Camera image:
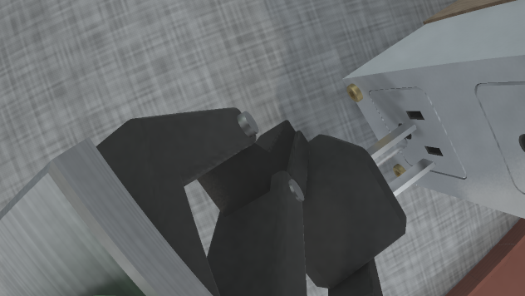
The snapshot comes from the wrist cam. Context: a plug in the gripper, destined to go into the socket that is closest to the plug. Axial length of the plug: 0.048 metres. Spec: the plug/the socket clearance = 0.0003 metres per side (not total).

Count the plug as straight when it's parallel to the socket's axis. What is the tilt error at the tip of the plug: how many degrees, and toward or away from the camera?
5° toward the camera
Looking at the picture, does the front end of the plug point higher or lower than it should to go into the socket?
lower
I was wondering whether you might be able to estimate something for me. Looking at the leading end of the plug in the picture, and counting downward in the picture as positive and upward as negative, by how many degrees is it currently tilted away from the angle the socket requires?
+2°
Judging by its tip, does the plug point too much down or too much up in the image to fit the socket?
down
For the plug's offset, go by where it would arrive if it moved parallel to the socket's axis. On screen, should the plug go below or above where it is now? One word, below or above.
above
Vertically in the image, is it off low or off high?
Low
